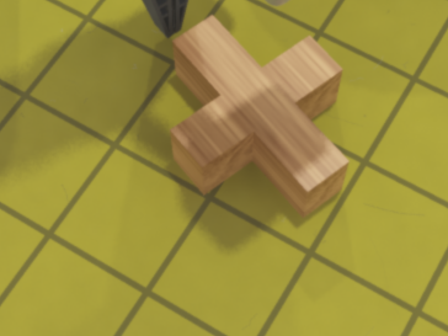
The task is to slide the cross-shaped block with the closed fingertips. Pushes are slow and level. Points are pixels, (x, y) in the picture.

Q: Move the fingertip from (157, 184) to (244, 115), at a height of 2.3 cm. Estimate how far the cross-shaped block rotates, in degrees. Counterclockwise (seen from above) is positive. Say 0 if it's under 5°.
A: 0
